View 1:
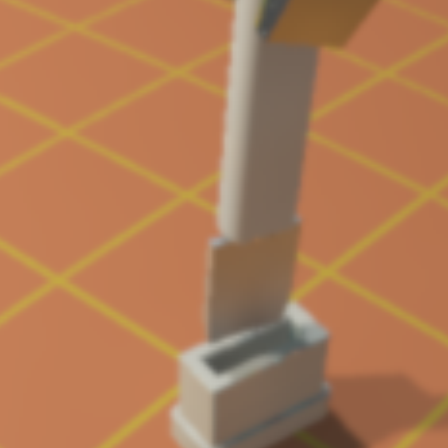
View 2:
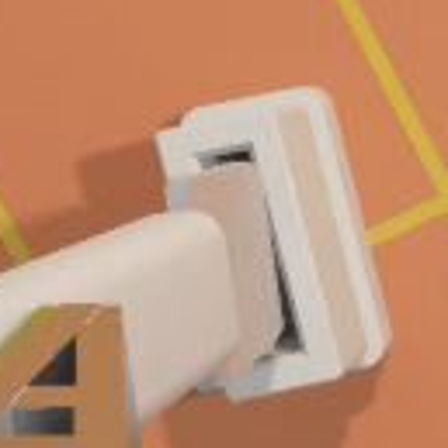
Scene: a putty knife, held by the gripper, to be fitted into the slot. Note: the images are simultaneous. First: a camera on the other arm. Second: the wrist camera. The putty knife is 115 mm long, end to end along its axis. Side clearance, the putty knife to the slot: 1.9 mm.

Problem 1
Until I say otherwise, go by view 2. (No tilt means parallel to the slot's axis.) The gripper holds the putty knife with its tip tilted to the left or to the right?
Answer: The tip is tilted to the right.
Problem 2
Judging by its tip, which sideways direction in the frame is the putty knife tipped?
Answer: Right
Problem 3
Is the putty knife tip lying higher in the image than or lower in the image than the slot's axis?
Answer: Higher
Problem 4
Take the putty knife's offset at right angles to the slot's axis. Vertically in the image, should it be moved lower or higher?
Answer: Lower
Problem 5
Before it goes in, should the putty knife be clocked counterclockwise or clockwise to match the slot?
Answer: counterclockwise
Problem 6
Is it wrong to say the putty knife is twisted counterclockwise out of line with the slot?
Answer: Yes
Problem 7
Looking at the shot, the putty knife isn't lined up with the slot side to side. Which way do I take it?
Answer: Left
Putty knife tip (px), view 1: [245, 331]
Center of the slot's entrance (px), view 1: [256, 344]
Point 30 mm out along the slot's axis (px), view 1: [262, 243]
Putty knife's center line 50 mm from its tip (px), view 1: [264, 155]
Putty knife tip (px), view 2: [266, 246]
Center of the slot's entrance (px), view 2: [249, 257]
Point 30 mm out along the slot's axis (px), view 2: [181, 293]
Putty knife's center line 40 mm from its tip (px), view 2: [162, 304]
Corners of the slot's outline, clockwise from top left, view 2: [196, 159], [246, 149], [301, 353], [251, 364]
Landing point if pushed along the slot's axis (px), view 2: [271, 244]
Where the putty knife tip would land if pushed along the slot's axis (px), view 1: [244, 338]
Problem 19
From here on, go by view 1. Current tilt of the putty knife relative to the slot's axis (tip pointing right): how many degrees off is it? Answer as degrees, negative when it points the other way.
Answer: -2
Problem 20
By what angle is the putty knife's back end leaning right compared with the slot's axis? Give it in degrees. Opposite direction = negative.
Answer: 2
